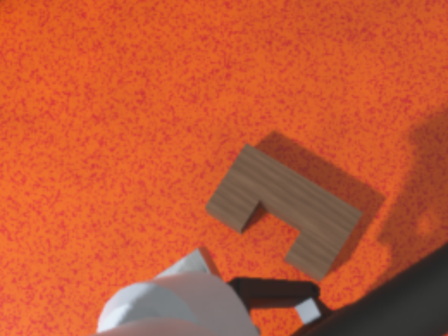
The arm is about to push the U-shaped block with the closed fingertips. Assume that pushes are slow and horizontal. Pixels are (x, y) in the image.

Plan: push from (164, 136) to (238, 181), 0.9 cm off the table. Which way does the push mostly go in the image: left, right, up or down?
right

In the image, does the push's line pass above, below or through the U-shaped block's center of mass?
Through it

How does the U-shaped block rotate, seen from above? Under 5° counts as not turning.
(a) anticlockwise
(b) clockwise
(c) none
c
